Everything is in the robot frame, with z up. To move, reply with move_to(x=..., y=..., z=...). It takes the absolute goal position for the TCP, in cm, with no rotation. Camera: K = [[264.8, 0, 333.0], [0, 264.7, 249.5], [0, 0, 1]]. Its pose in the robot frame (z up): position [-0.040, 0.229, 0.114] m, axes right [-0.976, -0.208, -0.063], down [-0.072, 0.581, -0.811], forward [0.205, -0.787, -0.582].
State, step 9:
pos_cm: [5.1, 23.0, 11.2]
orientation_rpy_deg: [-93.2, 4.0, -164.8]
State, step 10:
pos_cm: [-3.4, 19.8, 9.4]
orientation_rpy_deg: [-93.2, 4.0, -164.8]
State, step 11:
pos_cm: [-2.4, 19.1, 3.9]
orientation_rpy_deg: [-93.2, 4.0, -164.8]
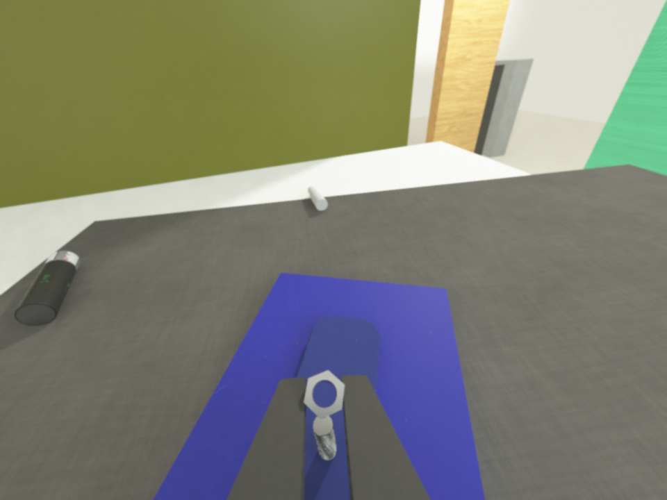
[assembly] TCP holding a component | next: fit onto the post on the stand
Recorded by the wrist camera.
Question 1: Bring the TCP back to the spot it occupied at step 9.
move_to(x=5.1, y=23.0, z=11.2)
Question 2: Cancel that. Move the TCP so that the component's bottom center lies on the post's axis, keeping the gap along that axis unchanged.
move_to(x=-2.3, y=19.3, z=3.9)
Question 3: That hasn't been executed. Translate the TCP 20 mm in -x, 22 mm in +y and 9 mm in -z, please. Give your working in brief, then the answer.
Now at [-2.4, 19.1, 3.9]
Move by [-2.0, 2.2, -0.9]
x: -2.4 - 2.0 = -4.4
y: 19.1 + 2.2 = 21.3
z: 3.9 - 0.9 = 3.0
Answer: move_to(x=-4.4, y=21.3, z=3.0)
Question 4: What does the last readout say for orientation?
[-93.2, 4.0, -164.8]
